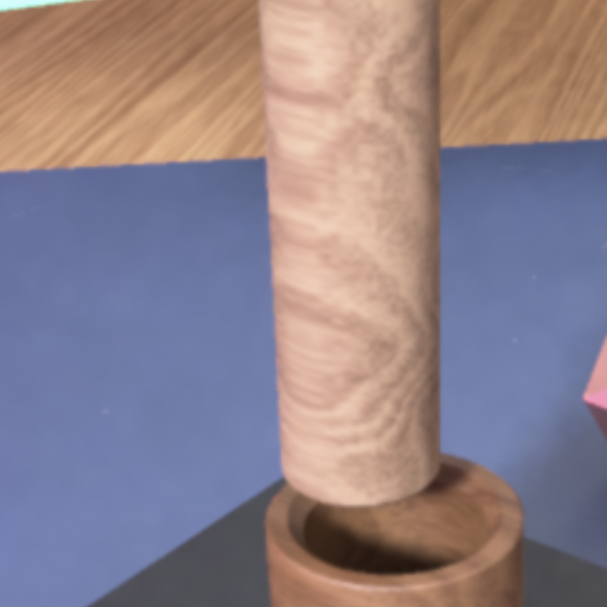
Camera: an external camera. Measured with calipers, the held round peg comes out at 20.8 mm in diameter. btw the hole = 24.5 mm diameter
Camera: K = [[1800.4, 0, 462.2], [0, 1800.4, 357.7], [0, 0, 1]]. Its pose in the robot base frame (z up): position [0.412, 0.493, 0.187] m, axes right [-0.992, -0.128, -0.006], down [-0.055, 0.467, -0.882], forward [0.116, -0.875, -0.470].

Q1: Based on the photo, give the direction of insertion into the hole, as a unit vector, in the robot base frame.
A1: [0.00, 0.00, -1.00]

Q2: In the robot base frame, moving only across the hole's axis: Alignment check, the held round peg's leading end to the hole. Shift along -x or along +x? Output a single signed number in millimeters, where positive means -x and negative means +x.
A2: +4.6

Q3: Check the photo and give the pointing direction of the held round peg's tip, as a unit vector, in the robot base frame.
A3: [0.01, 0.00, -1.00]

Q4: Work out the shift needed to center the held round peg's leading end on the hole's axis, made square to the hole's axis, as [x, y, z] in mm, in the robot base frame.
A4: [-4.6, 1.4, 0.0]

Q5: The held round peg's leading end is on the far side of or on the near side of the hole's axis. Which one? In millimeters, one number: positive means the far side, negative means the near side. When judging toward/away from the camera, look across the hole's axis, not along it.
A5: +2.2

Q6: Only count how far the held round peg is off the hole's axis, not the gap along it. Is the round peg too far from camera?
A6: Yes

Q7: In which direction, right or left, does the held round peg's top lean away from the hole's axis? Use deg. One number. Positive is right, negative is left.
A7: +0.6

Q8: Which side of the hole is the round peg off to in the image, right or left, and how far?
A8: Left, 4.2 mm

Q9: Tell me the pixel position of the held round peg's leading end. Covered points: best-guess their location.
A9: (361, 468)

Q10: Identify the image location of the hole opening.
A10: (394, 513)

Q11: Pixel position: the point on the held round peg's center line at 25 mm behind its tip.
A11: (357, 298)

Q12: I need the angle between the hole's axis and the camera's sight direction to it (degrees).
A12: 57.0

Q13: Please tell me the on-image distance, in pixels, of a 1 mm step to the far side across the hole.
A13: 4.1

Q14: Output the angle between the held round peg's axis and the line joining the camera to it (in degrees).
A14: 58.2

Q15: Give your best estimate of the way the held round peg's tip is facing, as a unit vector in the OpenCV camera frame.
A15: [-0.01, 0.88, 0.47]

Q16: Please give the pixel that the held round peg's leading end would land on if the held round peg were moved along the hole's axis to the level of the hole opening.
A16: (362, 505)

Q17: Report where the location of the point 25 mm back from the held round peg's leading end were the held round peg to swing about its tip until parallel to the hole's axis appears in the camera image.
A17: (354, 298)
